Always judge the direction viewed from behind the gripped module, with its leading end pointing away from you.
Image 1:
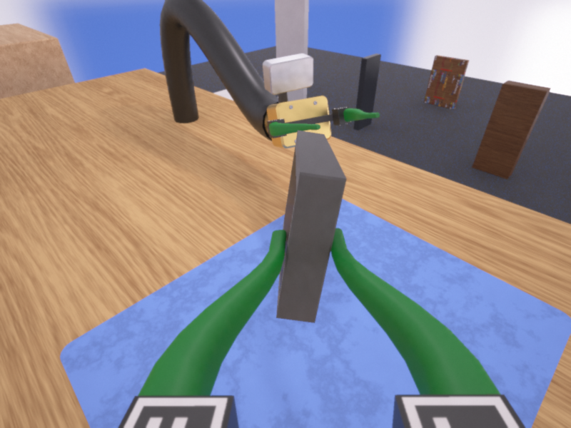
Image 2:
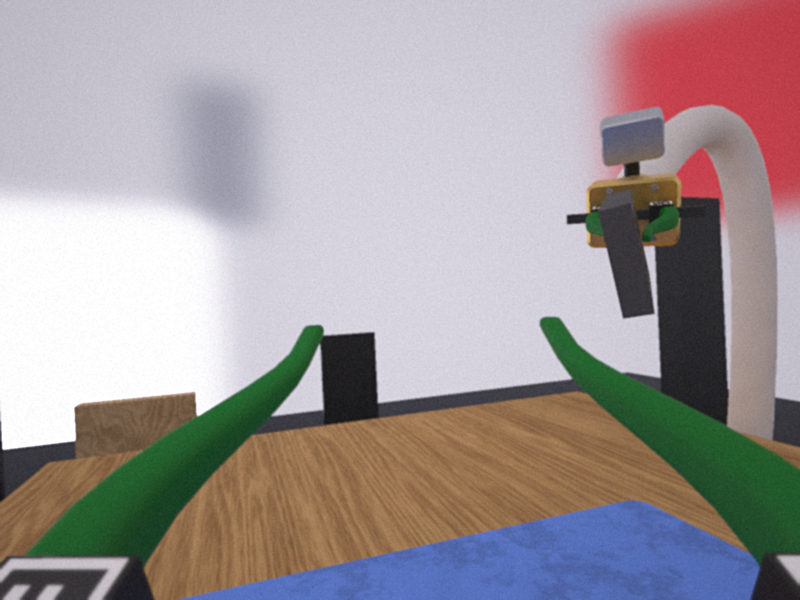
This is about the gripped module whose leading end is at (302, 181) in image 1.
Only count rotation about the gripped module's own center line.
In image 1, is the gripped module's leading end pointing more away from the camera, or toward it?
away
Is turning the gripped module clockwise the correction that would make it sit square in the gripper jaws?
no
